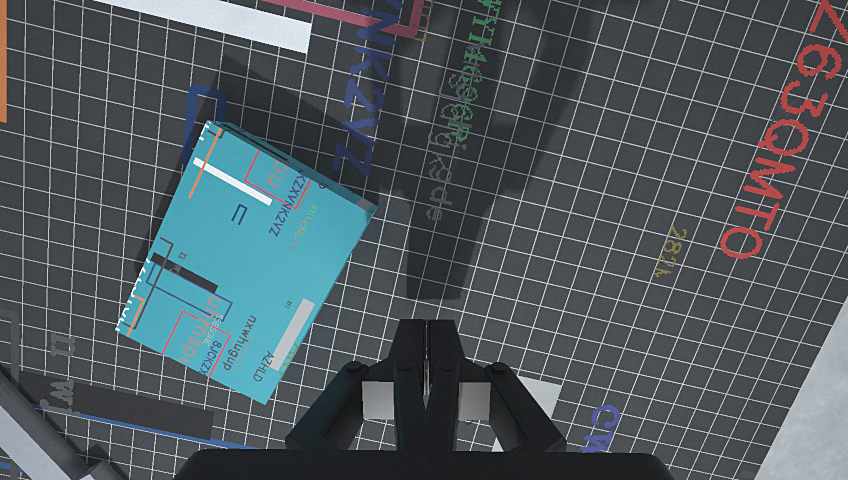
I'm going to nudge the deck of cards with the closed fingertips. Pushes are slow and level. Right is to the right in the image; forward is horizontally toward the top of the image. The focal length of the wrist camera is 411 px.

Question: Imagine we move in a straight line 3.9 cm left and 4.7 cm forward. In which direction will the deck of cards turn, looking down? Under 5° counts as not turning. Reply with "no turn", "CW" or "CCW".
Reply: CCW

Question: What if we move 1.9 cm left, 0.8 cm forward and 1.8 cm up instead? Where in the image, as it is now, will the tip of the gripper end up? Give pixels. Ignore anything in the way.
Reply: [372, 336]

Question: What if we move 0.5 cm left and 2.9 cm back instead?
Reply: [413, 400]

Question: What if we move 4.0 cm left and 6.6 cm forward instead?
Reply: [314, 158]
